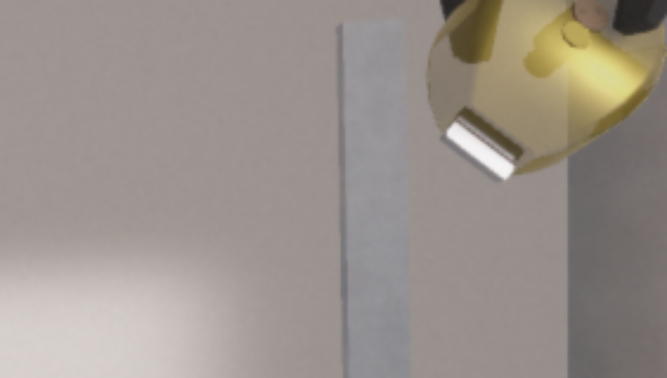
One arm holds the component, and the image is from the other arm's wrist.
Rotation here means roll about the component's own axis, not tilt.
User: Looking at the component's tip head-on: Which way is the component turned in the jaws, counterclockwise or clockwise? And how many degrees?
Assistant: 29° counterclockwise
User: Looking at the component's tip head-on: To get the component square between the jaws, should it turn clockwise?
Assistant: yes
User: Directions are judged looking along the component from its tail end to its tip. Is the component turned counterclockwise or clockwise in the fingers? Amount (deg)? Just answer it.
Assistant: 29° clockwise
